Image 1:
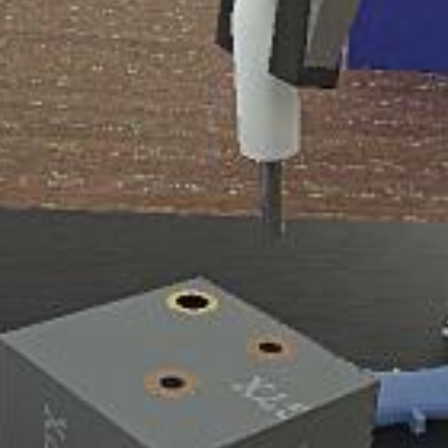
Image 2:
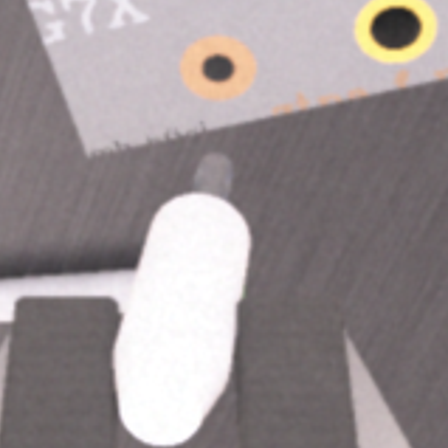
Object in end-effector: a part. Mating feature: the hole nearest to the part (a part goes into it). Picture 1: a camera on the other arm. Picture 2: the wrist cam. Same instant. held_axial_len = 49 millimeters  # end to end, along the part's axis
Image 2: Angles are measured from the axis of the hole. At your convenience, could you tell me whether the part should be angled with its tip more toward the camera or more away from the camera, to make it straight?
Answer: Toward
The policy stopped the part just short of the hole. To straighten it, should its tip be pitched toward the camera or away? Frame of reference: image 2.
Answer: Its tip should be pitched toward the camera.
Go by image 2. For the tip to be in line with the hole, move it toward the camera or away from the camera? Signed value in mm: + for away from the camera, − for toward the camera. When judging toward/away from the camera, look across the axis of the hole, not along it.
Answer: 2
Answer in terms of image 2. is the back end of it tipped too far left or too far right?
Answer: left
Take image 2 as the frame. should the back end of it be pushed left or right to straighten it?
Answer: right
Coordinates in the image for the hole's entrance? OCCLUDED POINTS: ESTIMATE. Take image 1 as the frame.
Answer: (270, 347)
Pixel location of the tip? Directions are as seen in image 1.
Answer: (273, 233)
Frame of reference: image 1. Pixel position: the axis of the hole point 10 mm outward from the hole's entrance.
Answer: (274, 301)
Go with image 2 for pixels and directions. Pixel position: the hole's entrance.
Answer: (218, 68)
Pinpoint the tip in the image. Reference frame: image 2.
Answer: (216, 166)
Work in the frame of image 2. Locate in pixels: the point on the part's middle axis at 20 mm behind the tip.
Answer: (197, 248)
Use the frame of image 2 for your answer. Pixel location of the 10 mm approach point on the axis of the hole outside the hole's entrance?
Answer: (217, 110)
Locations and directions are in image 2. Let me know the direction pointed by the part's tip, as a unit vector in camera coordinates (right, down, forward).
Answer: [0.12, -0.33, 0.94]
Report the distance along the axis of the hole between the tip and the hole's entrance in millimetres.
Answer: 24 mm
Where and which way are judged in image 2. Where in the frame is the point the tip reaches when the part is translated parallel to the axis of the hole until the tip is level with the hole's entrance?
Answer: (218, 57)
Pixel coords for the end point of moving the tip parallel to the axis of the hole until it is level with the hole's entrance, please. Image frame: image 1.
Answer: (262, 349)
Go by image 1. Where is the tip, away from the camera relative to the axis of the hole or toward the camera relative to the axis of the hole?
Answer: toward
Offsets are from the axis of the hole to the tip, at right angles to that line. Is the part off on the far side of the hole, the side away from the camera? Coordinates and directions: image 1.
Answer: No
